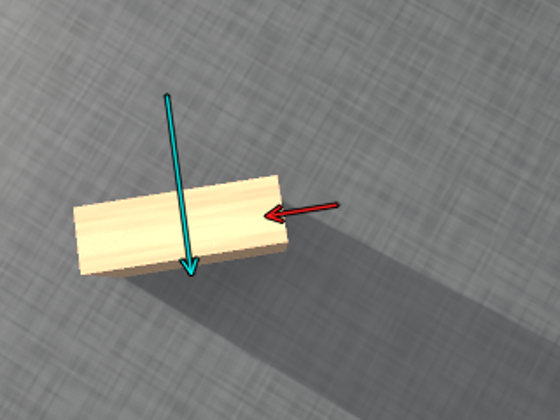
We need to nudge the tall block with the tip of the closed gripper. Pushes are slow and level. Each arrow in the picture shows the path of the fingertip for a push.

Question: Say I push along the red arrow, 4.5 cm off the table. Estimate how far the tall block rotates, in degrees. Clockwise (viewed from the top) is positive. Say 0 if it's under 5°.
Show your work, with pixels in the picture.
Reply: The push goes from (336, 205) to (267, 216).
In the picture, it goes mostly left.
The center of mass is at (191, 231). Projected to the push's height, it's at (187, 229).
The push's line passes through the center of mass.
Pushing left, through the center of mass, slides it with almost no turn.
Answer: 0
